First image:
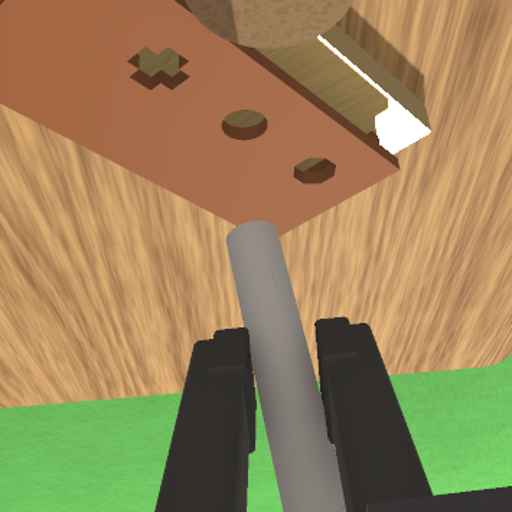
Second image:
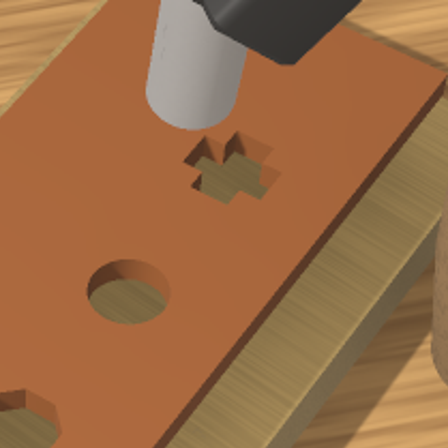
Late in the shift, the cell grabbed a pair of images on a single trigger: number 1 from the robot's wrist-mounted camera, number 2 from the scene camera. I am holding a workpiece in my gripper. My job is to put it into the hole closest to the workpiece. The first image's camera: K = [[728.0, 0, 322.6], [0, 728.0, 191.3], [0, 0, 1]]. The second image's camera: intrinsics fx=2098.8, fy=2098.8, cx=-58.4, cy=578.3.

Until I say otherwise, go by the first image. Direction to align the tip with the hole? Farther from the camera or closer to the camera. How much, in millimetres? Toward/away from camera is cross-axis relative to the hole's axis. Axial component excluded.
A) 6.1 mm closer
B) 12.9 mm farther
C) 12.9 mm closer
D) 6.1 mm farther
D

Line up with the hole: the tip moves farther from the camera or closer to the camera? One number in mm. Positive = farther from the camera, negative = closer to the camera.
6.1

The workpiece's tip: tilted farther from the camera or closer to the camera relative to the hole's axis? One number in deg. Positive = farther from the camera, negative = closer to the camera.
1

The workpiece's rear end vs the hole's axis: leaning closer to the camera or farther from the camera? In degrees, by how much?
1° closer

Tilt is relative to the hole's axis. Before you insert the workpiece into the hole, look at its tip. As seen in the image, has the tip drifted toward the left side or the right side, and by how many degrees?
The left side, 8 degrees
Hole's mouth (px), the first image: (244, 125)
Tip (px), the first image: (251, 236)
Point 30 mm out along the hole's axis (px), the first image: (251, 225)
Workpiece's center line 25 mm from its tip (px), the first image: (276, 342)
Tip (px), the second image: (190, 92)
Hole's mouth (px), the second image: (128, 291)
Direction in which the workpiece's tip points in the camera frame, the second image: [-0.02, 0.40, 0.92]
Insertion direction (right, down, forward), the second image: [0.03, 0.52, 0.85]
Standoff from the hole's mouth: 36.7 mm
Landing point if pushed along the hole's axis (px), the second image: (171, 282)
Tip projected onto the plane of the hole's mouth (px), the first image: (243, 108)

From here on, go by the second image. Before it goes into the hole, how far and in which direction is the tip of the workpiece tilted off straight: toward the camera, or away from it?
7° away from the camera

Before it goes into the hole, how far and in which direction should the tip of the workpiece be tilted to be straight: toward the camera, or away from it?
7° toward the camera
